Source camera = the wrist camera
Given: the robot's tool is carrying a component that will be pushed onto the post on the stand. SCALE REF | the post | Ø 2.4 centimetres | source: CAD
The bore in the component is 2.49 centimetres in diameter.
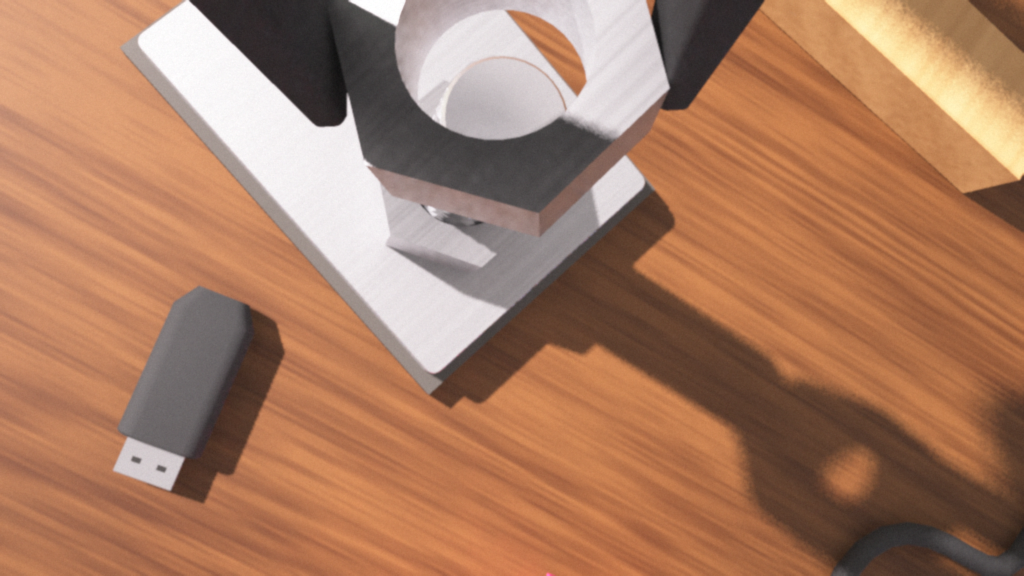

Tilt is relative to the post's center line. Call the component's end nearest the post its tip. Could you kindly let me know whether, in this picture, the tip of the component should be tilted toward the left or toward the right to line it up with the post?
The tip should be tilted toward the left.

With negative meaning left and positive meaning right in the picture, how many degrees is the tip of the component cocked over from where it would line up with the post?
14°

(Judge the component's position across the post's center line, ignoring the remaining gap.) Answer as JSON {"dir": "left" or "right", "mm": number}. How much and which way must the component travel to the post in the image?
{"dir": "right", "mm": 6}

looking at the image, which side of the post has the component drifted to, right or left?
left

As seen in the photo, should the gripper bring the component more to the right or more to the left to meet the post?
It should bring it more to the right.

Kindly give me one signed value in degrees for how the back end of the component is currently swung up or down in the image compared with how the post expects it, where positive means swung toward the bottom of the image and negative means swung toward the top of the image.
-2°

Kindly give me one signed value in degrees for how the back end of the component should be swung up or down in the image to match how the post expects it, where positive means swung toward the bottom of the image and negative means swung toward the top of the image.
+2°

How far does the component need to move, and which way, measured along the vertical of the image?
3 mm toward the top

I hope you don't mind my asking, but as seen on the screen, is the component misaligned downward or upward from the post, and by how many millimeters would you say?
Downward, 3 mm
